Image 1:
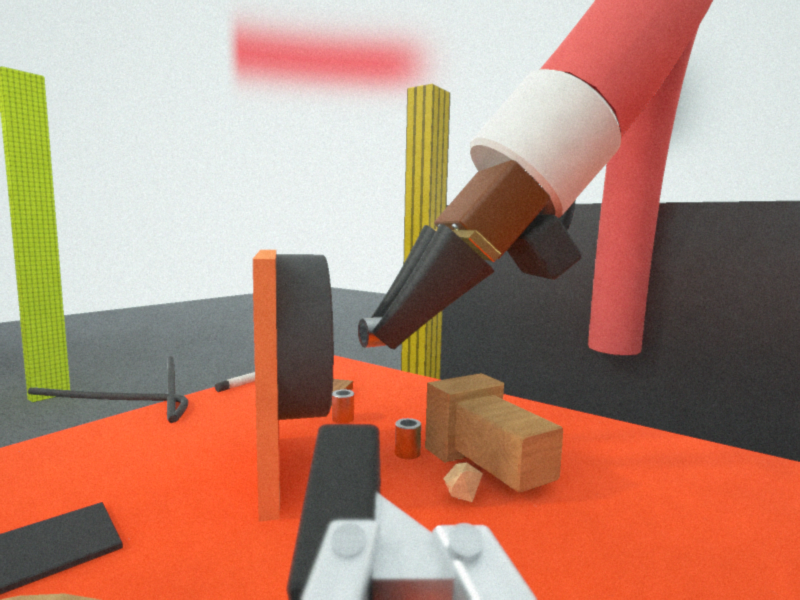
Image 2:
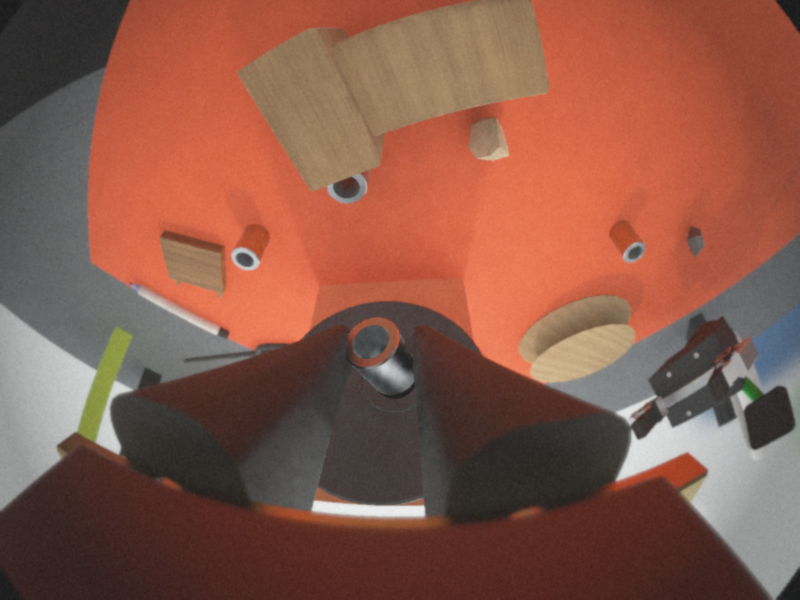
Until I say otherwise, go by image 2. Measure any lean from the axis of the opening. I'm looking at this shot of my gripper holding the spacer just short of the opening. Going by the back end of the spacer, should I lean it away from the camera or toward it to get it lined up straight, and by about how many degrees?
Toward the camera, 3°
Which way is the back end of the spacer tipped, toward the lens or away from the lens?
Away from the lens
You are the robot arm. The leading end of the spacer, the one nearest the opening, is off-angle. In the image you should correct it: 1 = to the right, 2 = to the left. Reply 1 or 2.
2
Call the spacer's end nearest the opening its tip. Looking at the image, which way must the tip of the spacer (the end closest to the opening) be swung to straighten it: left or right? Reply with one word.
left
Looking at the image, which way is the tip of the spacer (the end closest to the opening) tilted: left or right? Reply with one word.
right
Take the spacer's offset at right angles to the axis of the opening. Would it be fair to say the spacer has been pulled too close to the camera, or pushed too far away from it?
pulled
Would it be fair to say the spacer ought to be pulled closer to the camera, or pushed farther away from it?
pushed
